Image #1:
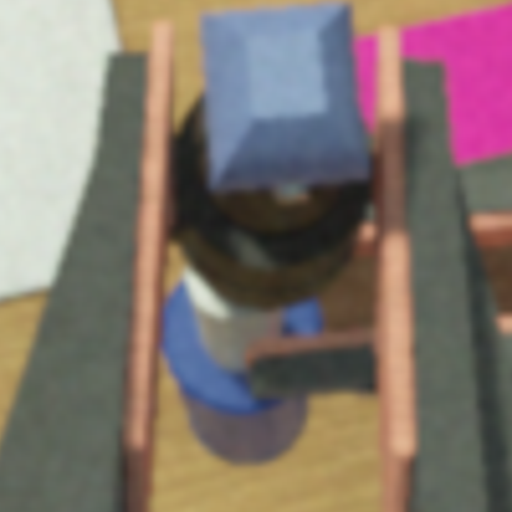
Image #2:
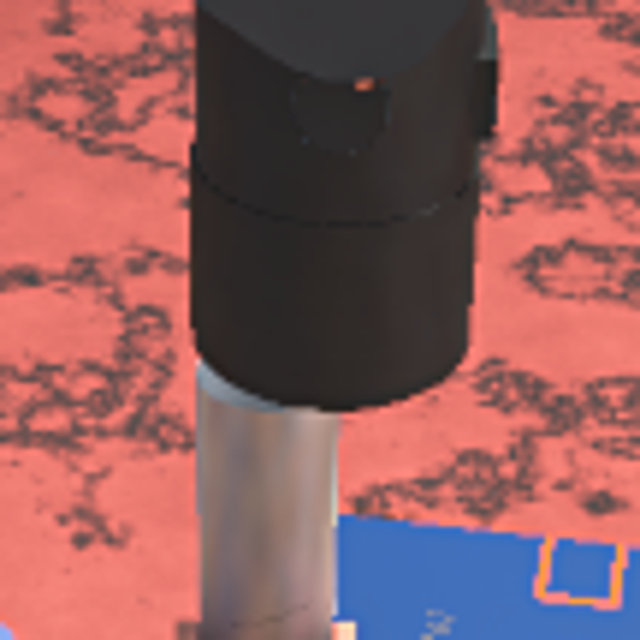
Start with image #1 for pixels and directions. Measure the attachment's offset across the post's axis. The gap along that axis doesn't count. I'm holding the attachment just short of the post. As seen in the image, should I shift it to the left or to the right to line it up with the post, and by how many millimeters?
To the left, 2 mm
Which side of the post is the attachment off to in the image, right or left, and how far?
Right, 2 mm
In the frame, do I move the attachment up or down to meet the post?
down
